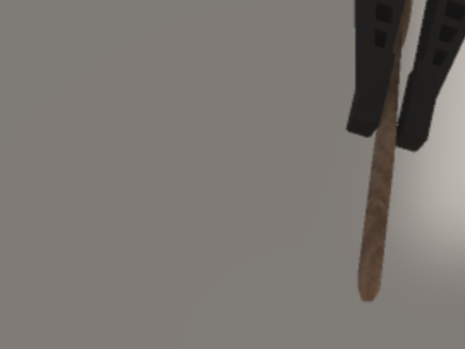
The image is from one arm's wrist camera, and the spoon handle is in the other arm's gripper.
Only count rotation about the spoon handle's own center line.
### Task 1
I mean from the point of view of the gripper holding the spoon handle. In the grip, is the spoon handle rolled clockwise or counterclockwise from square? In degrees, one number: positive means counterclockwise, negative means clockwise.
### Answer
-18
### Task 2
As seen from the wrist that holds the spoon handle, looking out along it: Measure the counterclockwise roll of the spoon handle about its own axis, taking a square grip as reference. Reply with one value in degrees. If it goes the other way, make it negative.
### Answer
-18
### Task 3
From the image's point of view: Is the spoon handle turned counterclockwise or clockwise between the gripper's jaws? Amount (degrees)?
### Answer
18 degrees counterclockwise
